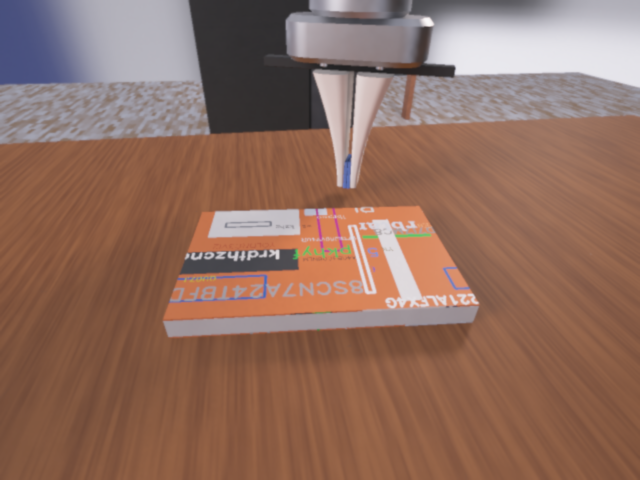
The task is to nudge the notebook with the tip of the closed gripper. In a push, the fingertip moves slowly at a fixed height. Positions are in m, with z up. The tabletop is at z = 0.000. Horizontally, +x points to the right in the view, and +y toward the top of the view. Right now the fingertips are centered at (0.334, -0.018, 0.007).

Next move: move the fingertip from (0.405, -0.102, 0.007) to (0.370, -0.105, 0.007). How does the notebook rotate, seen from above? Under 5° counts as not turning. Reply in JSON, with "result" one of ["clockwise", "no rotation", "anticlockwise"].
{"result": "no rotation"}
